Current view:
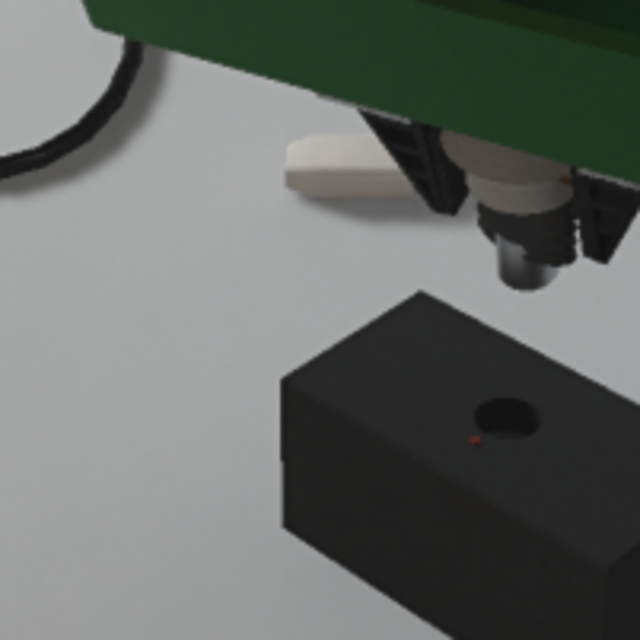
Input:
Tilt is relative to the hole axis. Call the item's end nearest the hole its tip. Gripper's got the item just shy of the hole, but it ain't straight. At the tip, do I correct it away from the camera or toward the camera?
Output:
Toward

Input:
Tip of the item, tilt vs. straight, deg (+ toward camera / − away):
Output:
-9°

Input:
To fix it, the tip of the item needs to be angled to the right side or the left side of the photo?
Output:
It needs to be angled to the left side.

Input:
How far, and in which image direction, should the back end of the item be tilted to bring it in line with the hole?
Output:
4° to the right

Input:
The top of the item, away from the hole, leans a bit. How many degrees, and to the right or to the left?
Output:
4° to the left

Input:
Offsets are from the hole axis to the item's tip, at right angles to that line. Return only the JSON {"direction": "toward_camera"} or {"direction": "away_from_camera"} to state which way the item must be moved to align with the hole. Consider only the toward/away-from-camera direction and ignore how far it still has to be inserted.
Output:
{"direction": "toward_camera"}

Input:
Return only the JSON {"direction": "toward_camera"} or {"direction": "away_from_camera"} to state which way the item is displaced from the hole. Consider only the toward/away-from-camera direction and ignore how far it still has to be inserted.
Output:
{"direction": "away_from_camera"}

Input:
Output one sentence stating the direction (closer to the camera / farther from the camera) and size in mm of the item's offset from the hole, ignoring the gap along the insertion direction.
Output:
The item is 4 mm farther from the camera.

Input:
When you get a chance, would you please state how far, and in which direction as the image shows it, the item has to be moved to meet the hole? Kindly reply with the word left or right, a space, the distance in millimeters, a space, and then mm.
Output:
left 2 mm

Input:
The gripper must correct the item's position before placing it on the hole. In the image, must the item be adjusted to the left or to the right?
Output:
To the left

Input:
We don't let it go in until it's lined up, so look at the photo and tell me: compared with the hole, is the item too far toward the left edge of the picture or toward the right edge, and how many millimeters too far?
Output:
Toward the right edge, 2 mm
